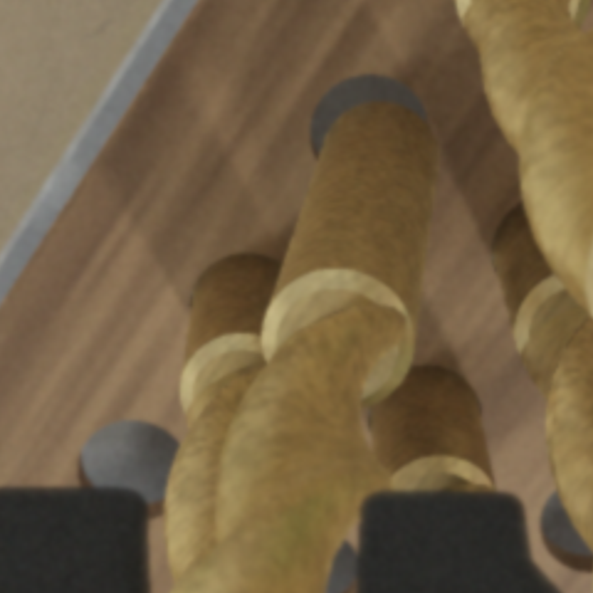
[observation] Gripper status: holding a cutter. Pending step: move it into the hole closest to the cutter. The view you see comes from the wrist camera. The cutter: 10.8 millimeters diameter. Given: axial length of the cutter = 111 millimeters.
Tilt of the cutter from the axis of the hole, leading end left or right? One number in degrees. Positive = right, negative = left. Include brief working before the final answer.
Leading end at (380, 155)
50 mm back along its center line: (336, 347)
If it were straight, that would be at (408, 353)
The difference has a component of 70.4 px left
At about 14.28 px/mm, that's 70.4 / 14.28 = 4.9 mm
Its rear end leans asin(4.9 / 50) = 6° that way, so its leading end points right
Answer: 6
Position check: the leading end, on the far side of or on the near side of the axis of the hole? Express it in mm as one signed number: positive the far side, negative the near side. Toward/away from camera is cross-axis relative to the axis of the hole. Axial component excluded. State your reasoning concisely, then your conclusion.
Leading end at (380, 155), hole at (369, 133)
Gap along the axis ≈ 2.0 mm
Pushed straight in, it lands at (380, 149)
Its miss has a component of 17.7 px to the far side
Scale that way ≈ 10.39 px/mm
Offset = 17.7 / 10.39 = 1.7 mm
Answer: 1.7
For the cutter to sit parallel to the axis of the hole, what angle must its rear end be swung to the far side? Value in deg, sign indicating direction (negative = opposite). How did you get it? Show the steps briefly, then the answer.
Leading end at (380, 155)
50 mm back along its center line: (336, 347)
If it were straight, that would be at (408, 353)
The difference has a component of 13.8 px to the near side
At about 13.27 px/mm, that's 13.8 / 13.27 = 1.0 mm
Its rear end leans asin(1.0 / 50) = 1° that way, so its leading end points to the far side
Answer: 1
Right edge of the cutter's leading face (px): (427, 150)
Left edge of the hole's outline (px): (310, 141)
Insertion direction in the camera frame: [0.01, -0.37, 0.93]
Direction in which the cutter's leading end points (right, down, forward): [0.11, -0.36, 0.92]
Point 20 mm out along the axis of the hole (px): (377, 196)
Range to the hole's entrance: 19.6 cm
